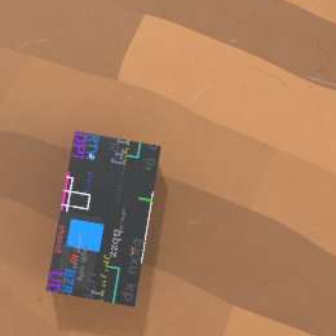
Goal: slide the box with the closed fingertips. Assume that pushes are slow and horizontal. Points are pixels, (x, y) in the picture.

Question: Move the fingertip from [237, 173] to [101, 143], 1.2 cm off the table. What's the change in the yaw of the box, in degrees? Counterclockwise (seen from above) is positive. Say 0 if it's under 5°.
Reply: 45
